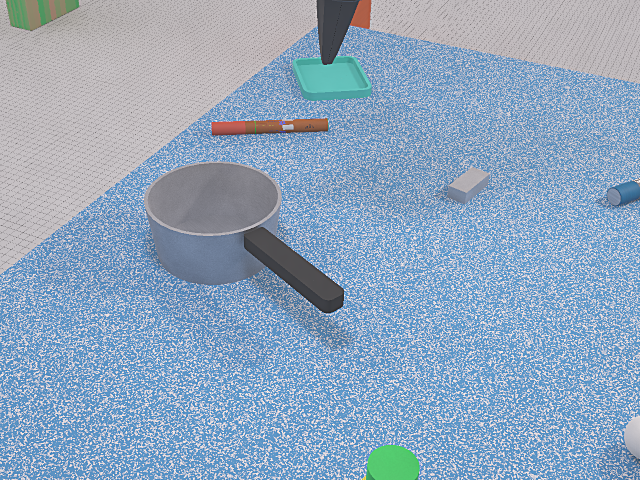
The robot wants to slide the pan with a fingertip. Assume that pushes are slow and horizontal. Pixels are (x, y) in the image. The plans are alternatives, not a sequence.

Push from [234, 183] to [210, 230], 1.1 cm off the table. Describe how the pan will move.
It slides, and turns counterclockwise by about 20° (seen from above).

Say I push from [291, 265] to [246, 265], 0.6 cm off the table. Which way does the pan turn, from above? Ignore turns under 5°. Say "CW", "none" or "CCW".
CW

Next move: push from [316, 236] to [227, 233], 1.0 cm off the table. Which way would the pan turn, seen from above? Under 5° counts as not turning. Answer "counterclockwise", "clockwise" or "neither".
counterclockwise

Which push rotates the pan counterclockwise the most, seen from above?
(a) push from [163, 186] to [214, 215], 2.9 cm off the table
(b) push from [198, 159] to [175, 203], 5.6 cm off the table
(b)

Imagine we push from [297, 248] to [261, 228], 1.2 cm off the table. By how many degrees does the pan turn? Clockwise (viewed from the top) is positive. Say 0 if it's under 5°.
-20

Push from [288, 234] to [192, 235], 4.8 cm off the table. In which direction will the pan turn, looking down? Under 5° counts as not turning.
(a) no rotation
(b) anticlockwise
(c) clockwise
c
